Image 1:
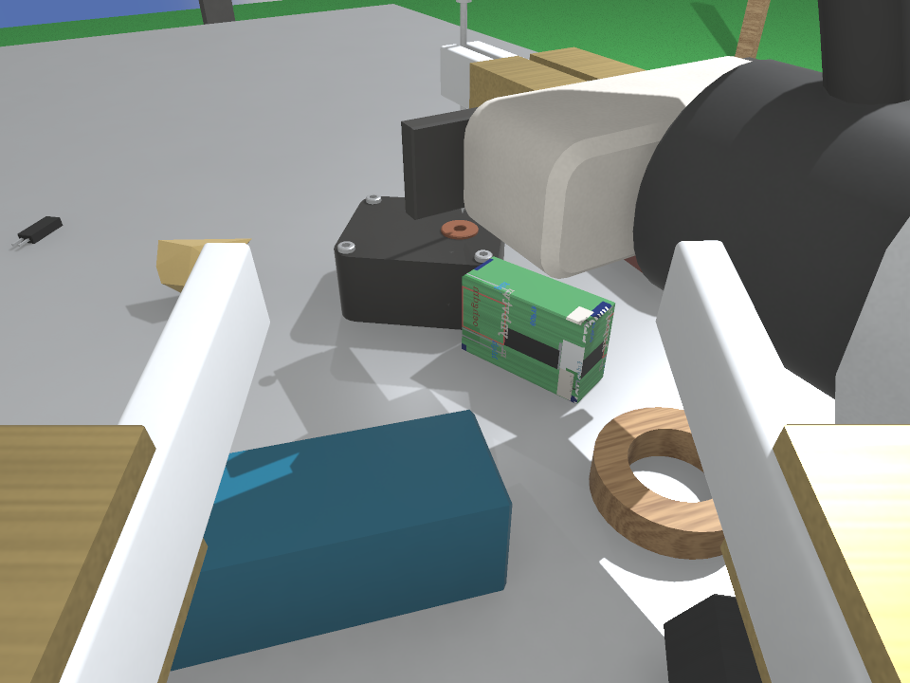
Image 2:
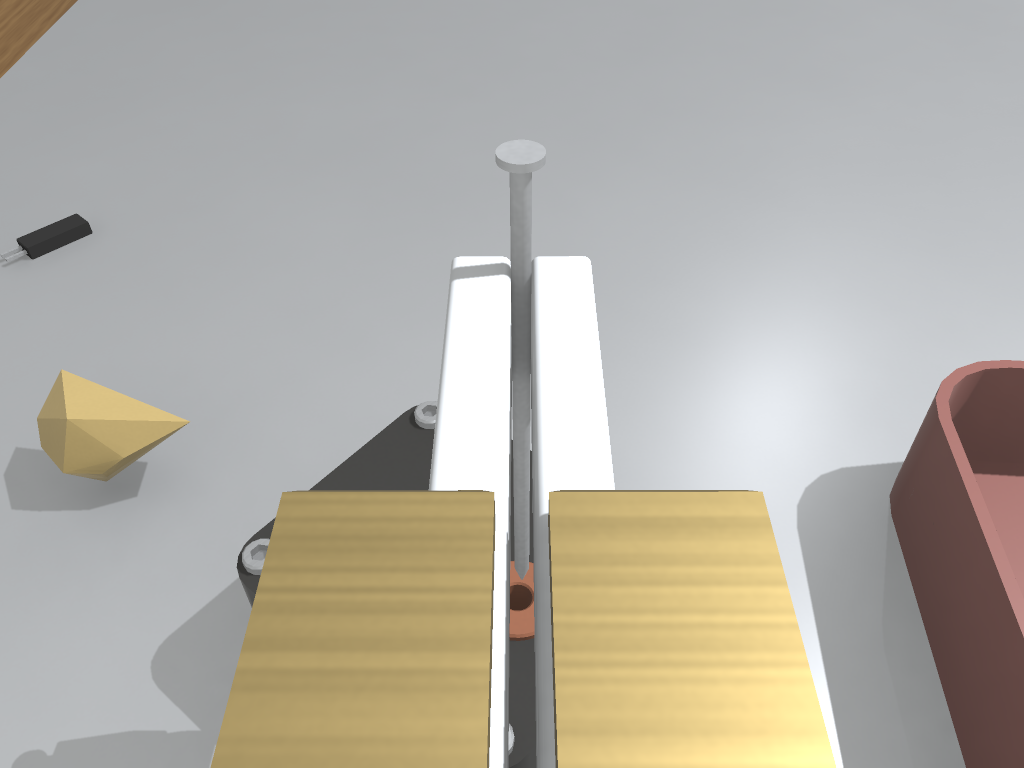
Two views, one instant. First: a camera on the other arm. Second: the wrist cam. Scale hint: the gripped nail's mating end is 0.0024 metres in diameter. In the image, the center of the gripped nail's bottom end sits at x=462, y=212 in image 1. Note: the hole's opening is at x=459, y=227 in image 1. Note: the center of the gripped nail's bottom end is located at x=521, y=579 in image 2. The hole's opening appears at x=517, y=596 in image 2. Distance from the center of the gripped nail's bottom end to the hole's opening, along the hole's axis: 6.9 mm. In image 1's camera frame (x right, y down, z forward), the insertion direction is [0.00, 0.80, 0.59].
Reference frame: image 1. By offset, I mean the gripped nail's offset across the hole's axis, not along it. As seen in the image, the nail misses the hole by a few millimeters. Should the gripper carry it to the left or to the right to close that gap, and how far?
To the left, 1.2 mm
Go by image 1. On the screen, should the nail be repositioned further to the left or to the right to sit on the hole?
It should be repositioned further to the left.
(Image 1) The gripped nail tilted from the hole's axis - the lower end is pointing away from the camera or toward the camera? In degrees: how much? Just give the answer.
0 degrees
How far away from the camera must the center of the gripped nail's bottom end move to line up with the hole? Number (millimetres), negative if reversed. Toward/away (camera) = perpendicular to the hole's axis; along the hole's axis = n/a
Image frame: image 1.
0.5
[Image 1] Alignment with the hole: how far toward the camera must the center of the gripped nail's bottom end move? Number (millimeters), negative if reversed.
-0.5
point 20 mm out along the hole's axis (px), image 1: x=459, y=181
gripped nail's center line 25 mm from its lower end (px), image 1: x=463, y=151
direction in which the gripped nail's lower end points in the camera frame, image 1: [0.00, 0.80, 0.59]
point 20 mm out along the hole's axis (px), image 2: x=516, y=525
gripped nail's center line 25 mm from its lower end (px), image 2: x=521, y=481
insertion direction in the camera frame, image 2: [0.01, 0.72, 0.69]
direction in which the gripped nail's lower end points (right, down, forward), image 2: [0.01, 0.72, 0.69]
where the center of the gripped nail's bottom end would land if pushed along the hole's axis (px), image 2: x=521, y=602
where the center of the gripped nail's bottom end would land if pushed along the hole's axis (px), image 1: x=462, y=228
